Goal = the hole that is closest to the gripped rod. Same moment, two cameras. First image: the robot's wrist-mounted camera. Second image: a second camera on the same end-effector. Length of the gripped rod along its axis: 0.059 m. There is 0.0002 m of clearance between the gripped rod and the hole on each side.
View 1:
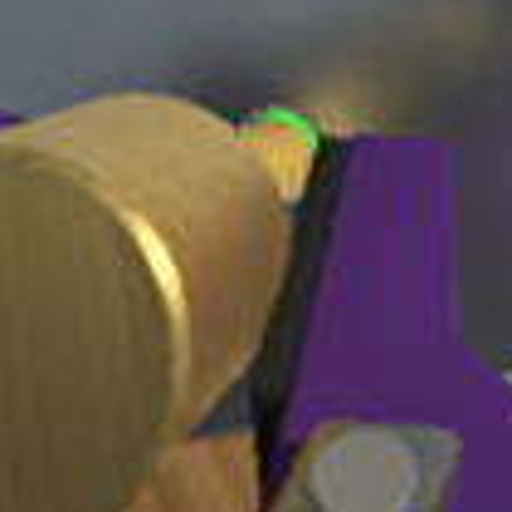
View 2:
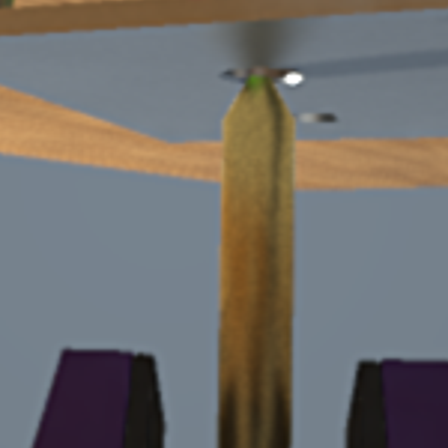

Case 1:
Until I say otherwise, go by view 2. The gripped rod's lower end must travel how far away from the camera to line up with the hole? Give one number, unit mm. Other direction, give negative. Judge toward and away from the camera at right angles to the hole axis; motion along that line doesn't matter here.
0
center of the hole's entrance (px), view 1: (276, 156)
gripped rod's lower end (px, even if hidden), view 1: (279, 156)
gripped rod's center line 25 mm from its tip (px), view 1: (196, 211)
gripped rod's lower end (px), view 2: (259, 78)
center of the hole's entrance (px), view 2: (262, 76)
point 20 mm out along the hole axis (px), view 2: (258, 309)
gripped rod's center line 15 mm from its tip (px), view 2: (257, 251)
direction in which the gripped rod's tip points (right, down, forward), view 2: [0.02, -1.00, 0.08]
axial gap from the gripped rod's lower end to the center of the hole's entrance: 0 mm
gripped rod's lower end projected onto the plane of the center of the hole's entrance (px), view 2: (259, 76)
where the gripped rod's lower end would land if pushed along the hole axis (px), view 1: (279, 156)
